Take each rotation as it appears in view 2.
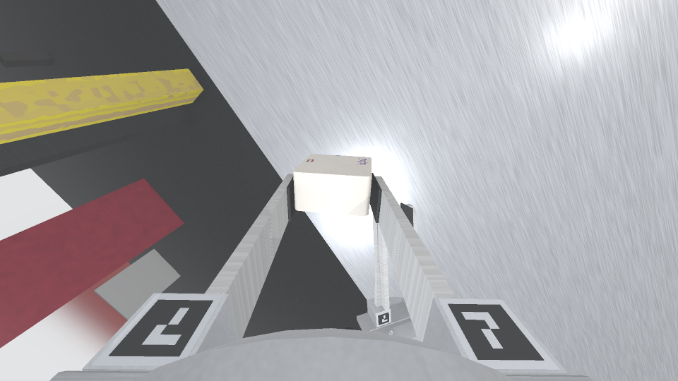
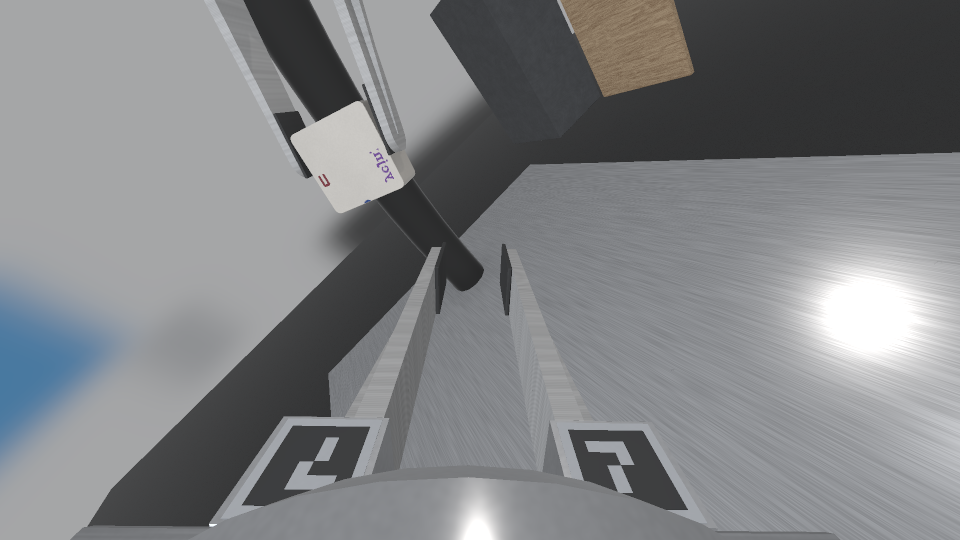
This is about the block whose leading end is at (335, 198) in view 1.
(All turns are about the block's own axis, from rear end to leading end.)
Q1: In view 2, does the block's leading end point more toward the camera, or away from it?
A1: Toward

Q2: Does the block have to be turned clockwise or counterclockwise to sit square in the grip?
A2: Clockwise

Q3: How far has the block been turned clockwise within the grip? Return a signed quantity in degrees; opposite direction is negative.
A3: -8
